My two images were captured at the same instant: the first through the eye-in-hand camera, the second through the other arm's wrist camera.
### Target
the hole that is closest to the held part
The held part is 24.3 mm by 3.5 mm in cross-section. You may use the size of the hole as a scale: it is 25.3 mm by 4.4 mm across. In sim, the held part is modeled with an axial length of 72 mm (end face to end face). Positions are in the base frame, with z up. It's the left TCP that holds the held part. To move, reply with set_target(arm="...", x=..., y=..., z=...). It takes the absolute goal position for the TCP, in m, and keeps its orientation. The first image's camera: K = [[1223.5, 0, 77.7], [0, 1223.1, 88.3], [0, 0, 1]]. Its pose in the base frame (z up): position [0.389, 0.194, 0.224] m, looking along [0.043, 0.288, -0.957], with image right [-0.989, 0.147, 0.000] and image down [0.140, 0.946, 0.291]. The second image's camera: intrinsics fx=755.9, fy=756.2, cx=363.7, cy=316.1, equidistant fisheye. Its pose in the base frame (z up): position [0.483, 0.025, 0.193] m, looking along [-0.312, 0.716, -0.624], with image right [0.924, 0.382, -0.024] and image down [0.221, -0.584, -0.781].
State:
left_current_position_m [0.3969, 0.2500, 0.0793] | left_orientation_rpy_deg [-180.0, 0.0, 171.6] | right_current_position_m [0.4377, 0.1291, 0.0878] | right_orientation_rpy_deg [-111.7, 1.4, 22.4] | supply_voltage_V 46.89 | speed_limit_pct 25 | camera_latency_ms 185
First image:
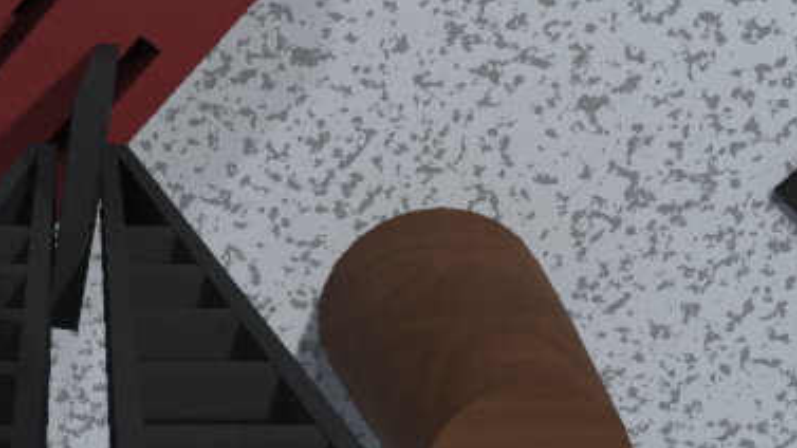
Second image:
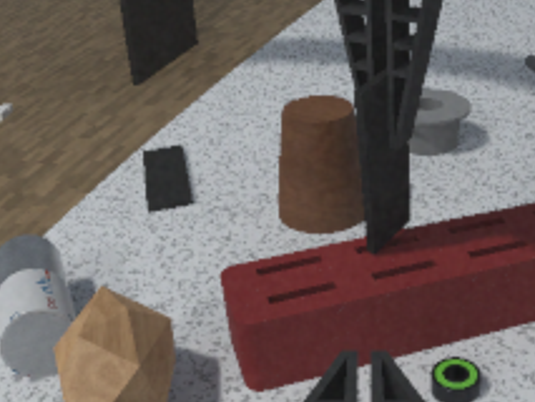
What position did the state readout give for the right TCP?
[0.4377, 0.1291, 0.0878]

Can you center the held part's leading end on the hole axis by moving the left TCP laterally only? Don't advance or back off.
set_target(arm="left", x=0.3964, y=0.2481, z=0.0793)

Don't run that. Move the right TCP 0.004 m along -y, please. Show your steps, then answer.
Now at [0.4377, 0.1291, 0.0878]
Move by [0.0000, -0.0040, 0.0000]
x: 0.4377 + 0.0000 = 0.4377
y: 0.1291 - 0.0040 = 0.1251
z: 0.0878 + 0.0000 = 0.0878
Answer: set_target(arm="right", x=0.4377, y=0.1251, z=0.0878)

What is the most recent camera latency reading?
185 ms
